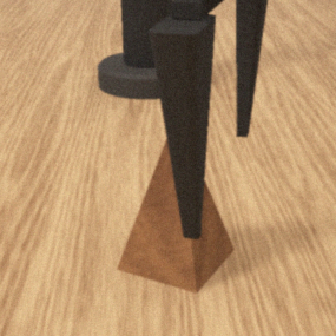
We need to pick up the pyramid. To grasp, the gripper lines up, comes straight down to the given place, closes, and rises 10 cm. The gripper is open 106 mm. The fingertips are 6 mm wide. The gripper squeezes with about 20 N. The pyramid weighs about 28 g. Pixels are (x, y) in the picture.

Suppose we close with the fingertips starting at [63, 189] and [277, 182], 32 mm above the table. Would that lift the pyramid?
No
